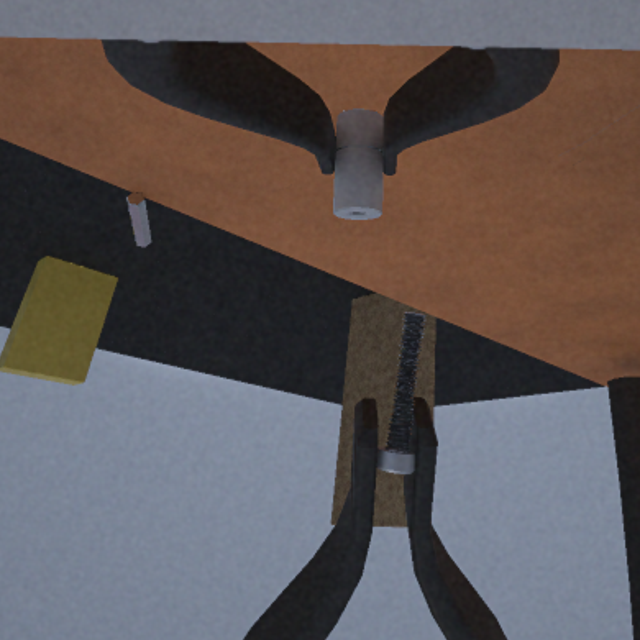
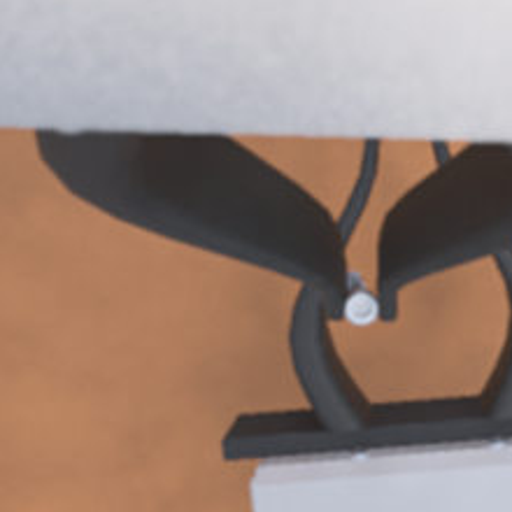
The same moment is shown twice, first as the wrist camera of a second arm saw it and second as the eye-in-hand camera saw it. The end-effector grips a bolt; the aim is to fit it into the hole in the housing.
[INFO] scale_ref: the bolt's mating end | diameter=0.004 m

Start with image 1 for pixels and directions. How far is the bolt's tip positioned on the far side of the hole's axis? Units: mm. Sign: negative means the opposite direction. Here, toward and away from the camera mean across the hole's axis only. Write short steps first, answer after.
Tip at [415, 313], hole at [357, 214]
Gap along the axis ≈ 27.3 mm
Pushed straight in, it lands at [415, 161]
Its miss has a component of 52.5 px nearer to the camera
Scale that way ≈ 1.22 px/mm
Offset = 52.5 / 1.22 = 43.0 mm
Final answer: -43.0

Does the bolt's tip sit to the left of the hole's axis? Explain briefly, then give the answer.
Tip at [415, 313], hole at [357, 214]
Gap along the axis ≈ 27.3 mm
Pushed straight in, it lands at [415, 161]
Its miss has a component of 55.1 px to the right
Scale that way ≈ 4.57 px/mm
Offset = 55.1 / 4.57 = 12.1 mm
Final answer: No

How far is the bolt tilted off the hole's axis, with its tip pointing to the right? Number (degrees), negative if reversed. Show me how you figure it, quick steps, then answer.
Tip at [415, 313]
20 mm back along its center line: [398, 440]
If it were straight, that would be at [415, 441]
The difference has a component of 17.0 px to the left
At about 6.25 px/mm, that's 17.0 / 6.25 = 2.7 mm
Its tail end leans asin(2.7 / 20) = 8° that way, so its tip points to the right
Final answer: 8
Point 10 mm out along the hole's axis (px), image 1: [356, 254]
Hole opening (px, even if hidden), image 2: [398, 65]
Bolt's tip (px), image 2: [352, 279]
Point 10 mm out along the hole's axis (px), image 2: [397, 63]
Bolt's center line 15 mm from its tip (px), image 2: [357, 296]
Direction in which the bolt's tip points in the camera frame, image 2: [-0.18, -0.21, 0.96]
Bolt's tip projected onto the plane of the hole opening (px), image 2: [359, 255]

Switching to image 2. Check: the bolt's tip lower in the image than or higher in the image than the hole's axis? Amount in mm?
Lower, 43.5 mm

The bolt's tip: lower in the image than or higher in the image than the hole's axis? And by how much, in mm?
Lower, 43.5 mm
